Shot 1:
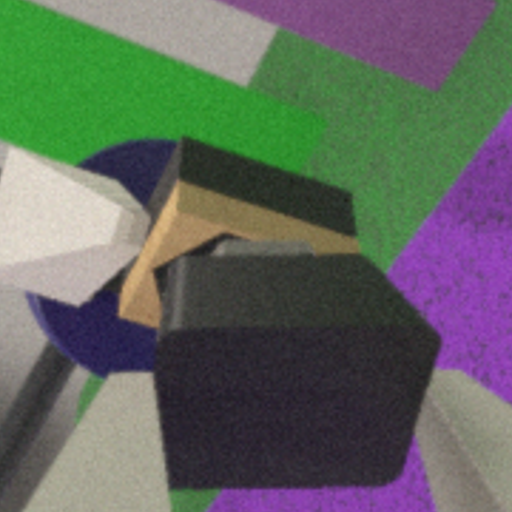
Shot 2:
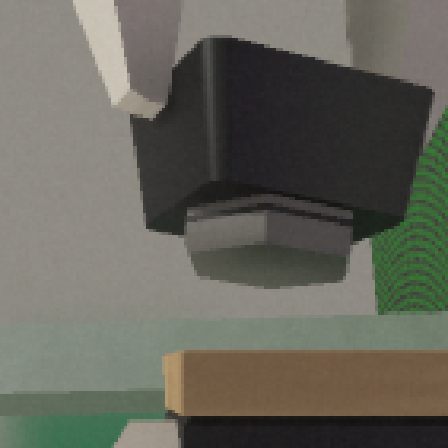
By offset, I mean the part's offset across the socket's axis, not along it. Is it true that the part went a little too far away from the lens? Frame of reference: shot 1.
No

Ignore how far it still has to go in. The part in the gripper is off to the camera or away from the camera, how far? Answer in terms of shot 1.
To the camera, 14.6 mm.

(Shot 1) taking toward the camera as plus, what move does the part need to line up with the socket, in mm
-14.6 mm

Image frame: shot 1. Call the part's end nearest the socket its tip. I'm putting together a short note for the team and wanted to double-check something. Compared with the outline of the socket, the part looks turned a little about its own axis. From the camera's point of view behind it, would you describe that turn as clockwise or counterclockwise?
Counterclockwise

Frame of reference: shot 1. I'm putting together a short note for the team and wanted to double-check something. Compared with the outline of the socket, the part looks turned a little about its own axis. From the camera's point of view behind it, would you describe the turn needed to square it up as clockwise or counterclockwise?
Clockwise

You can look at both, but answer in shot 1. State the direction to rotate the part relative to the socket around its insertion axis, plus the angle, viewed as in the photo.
clockwise, 18°

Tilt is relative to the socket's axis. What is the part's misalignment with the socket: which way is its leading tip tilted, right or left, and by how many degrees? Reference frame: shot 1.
Left, 8 degrees

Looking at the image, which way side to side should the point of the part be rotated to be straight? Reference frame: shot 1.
Right

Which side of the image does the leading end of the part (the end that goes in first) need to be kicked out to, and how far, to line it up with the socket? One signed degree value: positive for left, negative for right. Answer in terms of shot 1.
-8°

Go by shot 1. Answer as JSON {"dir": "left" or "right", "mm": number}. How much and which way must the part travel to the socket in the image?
{"dir": "left", "mm": 4.1}

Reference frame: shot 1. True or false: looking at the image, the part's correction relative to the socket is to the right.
False

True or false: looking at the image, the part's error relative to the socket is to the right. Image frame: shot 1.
True

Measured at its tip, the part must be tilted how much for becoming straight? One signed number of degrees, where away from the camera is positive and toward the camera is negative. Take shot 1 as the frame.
-7°
